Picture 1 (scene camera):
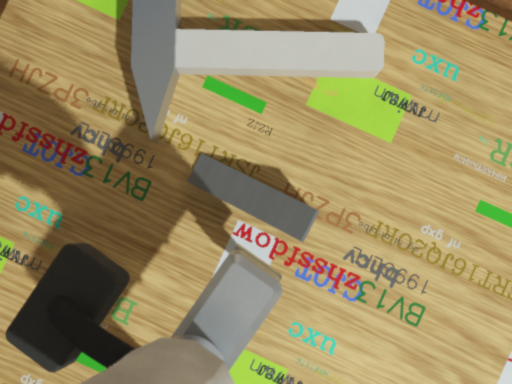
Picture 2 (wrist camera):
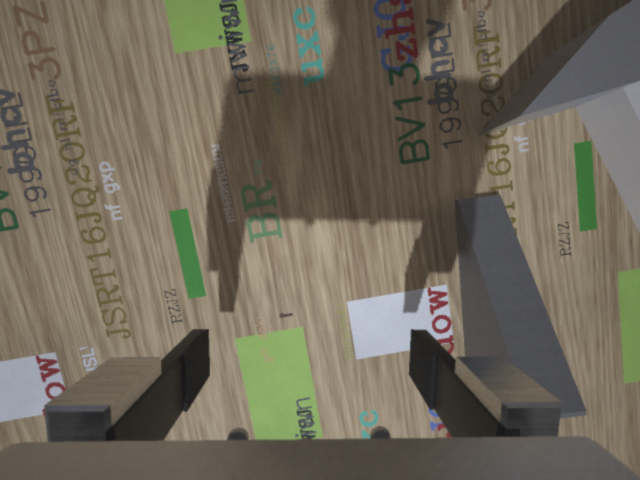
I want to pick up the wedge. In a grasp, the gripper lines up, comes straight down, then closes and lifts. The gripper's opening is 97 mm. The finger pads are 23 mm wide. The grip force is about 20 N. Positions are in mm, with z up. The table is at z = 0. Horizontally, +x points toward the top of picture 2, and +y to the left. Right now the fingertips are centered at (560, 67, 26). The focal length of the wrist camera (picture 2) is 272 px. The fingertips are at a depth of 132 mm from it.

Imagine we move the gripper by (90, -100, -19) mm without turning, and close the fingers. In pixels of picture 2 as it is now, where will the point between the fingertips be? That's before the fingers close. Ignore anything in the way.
(497, 169)

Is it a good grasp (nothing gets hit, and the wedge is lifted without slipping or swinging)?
No.

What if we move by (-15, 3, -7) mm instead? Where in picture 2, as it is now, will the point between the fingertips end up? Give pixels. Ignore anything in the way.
(304, 371)

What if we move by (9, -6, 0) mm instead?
(323, 333)

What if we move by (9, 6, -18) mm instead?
(300, 319)

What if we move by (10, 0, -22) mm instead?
(310, 314)

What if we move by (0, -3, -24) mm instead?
(315, 330)

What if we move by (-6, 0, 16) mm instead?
(310, 384)
